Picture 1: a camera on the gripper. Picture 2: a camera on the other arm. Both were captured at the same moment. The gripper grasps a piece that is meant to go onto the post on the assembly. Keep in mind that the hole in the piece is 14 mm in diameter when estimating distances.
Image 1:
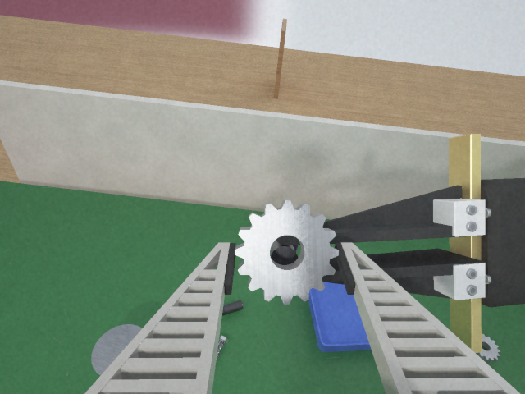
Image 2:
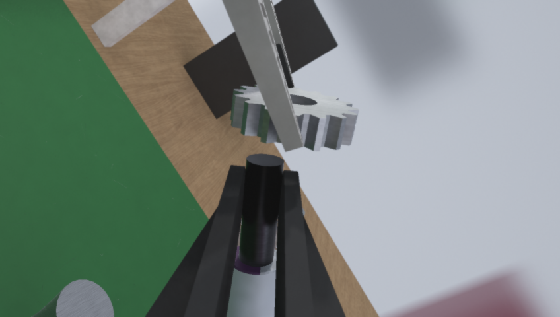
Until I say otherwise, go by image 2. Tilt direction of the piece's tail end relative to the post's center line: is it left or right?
right
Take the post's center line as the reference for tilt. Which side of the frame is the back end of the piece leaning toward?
Right
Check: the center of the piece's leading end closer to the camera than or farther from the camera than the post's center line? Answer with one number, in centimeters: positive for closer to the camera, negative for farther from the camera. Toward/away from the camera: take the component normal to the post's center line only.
-0.06
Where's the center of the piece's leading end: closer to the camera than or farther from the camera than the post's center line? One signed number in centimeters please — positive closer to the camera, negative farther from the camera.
-0.06
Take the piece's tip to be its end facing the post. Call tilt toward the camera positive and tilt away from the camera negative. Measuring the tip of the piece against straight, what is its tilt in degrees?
-2°
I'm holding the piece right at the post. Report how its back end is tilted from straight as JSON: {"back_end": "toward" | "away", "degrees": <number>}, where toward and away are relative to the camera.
{"back_end": "toward", "degrees": 2}
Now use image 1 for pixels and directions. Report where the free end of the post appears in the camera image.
(284, 260)
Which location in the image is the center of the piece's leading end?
(284, 248)
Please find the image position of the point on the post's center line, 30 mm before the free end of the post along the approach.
(289, 279)
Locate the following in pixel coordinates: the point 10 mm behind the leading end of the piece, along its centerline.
(287, 252)
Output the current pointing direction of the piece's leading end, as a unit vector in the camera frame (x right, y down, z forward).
[-0.05, 0.00, 1.00]
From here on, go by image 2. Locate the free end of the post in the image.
(265, 159)
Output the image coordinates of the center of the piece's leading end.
(291, 128)
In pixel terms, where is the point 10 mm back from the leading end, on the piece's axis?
(296, 99)
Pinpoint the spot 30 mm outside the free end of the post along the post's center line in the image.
(273, 71)
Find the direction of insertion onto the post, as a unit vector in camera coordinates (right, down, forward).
[-0.10, 0.94, 0.31]
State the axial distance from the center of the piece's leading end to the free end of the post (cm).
1.18
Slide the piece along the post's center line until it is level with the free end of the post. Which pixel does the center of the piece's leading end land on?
(287, 161)
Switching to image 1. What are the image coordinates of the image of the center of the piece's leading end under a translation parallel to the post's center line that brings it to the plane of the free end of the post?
(282, 243)
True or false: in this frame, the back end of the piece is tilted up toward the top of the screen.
True
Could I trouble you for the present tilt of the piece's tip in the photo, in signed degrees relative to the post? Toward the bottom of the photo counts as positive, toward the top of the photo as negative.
+3°
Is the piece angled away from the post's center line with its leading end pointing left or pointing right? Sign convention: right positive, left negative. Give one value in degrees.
-2
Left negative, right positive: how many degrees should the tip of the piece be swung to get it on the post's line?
2°
